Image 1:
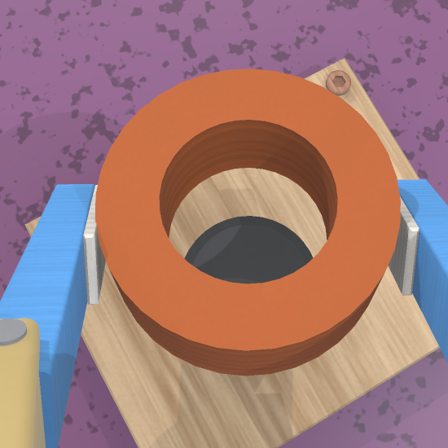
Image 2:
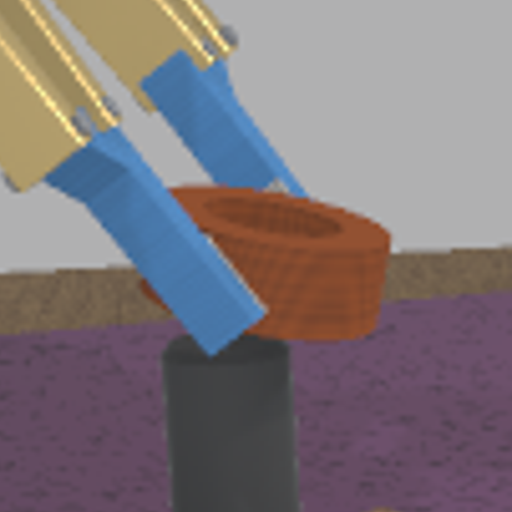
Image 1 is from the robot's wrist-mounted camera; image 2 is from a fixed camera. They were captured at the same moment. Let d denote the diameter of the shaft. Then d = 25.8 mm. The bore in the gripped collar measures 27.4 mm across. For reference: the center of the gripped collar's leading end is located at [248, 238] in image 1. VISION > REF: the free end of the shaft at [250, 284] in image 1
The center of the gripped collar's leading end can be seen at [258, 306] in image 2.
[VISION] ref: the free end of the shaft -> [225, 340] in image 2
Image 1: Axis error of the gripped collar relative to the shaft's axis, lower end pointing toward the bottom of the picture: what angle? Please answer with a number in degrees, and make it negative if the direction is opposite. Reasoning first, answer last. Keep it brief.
Lower end at [248, 238]
10 mm back along its center line: [248, 217]
If it were straight, that would be at [251, 229]
The difference has a component of 12.9 px toward the top of the picture
At about 6.12 px/mm, that's 12.9 / 6.12 = 2.1 mm
Its back end leans asin(2.1 / 10) = 12° that way, so its lower end points toward the bottom of the picture
Answer: 12
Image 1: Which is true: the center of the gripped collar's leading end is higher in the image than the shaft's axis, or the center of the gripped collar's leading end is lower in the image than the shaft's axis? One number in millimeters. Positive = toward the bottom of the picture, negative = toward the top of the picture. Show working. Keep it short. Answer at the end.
Lower end at [248, 238], shaft at [250, 284]
Gap along the axis ≈ 7.0 mm
Pushed straight on, it lands at [246, 244]
Its miss has a component of 40.1 px toward the top of the picture
Scale that way ≈ 5.55 px/mm
Offset = 40.1 / 5.55 = 7.2 mm
Answer: -7.2
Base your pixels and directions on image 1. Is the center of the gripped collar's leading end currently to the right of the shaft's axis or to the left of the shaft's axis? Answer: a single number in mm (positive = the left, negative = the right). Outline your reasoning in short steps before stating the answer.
Lower end at [248, 238], shaft at [250, 284]
Gap along the axis ≈ 7.0 mm
Pushed straight on, it lands at [246, 244]
Its miss has a component of 4.1 px to the left
Scale that way ≈ 5.53 px/mm
Offset = 4.1 / 5.53 = 0.7 mm
Answer: 0.7
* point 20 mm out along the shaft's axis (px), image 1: [256, 272]
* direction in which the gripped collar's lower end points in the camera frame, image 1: [-0.03, 0.45, 0.89]
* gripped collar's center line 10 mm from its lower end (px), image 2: [266, 256]
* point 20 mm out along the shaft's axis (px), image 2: [218, 240]
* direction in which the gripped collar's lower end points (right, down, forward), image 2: [-0.18, 0.92, 0.33]
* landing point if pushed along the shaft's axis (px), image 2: [261, 341]
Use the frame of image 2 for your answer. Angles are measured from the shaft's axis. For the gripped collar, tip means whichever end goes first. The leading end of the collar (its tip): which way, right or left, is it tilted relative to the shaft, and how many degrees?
Left, 12°
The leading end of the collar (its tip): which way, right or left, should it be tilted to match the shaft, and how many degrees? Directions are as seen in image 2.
Right, 12°
